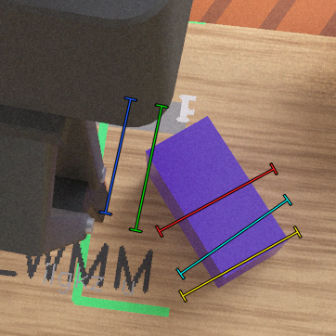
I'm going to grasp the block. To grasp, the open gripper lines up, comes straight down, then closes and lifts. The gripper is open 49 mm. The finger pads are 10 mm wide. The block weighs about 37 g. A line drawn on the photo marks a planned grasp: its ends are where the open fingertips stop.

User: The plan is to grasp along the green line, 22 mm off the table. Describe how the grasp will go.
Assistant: It slips out as the fingers close.
